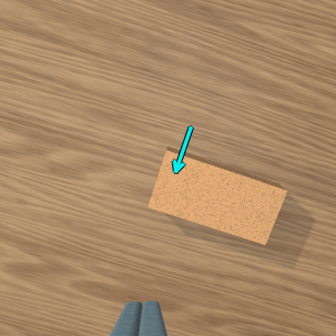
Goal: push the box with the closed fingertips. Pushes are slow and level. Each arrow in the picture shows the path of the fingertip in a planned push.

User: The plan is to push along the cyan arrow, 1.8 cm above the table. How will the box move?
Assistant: It slides, and turns counterclockwise by about 20° (seen from above).
